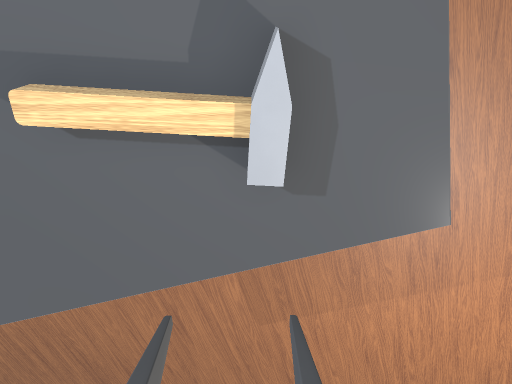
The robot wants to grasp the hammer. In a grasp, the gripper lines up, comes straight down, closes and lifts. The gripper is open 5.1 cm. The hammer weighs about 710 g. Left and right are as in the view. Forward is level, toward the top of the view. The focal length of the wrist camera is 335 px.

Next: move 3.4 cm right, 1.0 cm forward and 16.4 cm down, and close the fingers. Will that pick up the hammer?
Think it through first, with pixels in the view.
Open fingertips: [252, 156] and [311, 156]
Their height above the table: 1.0 cm
Way in: a finger hits the hammer at [251, 162].
Answer: No
